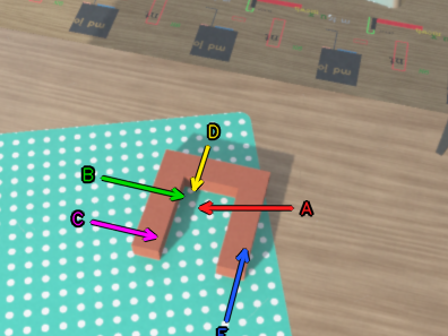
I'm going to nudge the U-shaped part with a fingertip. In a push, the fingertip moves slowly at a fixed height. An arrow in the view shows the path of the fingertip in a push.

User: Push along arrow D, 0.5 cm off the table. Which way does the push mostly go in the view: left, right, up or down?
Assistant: down

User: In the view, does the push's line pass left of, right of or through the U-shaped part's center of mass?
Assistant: Left of it

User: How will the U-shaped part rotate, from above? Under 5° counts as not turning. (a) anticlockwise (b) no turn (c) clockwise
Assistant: a
